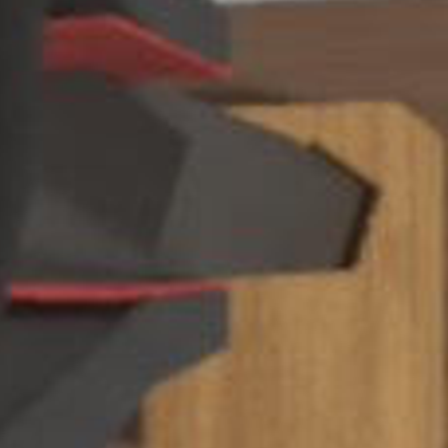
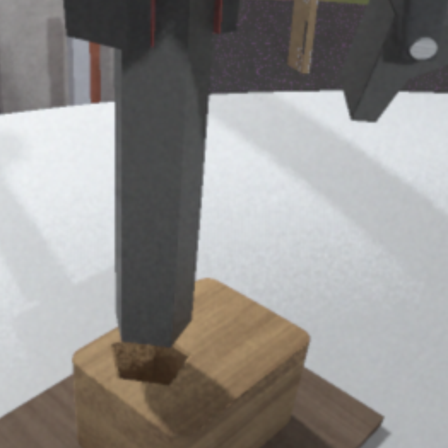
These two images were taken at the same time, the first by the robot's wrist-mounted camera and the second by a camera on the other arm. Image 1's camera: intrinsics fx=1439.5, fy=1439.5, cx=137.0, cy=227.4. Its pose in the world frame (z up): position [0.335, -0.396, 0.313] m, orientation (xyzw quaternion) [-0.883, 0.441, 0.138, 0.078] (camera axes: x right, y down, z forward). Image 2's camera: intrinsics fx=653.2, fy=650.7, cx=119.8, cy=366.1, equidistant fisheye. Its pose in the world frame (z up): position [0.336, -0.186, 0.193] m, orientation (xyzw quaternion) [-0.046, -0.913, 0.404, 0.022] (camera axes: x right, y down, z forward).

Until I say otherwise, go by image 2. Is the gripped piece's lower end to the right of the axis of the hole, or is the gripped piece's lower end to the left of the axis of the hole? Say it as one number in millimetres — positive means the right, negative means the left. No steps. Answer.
0
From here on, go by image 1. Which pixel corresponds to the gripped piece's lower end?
(291, 211)
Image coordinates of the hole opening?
(309, 212)
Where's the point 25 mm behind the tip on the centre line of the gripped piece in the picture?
(258, 206)
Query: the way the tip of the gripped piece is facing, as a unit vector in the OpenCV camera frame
[0.31, 0.02, 0.95]
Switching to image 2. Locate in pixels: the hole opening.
(149, 358)
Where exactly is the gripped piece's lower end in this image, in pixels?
(151, 323)
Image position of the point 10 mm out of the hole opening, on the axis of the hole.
(150, 335)
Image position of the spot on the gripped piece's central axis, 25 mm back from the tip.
(153, 258)
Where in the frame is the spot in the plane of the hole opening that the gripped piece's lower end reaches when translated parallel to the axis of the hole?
(149, 358)
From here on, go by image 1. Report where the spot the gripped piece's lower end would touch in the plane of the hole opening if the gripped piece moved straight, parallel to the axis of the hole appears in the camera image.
(308, 213)
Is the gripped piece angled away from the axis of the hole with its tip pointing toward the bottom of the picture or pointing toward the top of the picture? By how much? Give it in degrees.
0 deg
